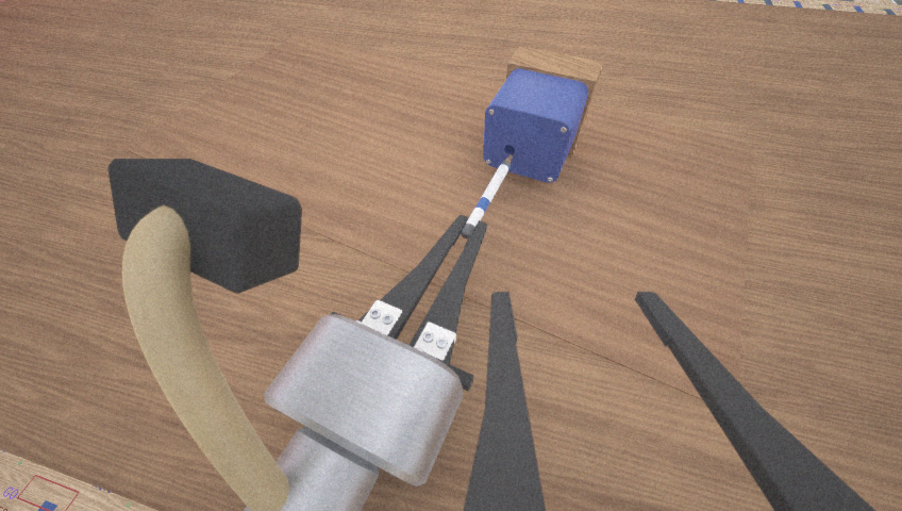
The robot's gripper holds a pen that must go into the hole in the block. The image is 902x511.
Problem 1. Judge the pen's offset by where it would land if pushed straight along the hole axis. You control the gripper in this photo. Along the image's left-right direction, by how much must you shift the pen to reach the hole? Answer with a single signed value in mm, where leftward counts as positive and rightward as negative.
+3.4 mm
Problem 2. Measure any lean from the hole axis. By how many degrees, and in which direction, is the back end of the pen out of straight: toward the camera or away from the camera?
3°, away from the camera
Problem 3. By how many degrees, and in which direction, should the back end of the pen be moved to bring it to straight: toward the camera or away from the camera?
3°, toward the camera
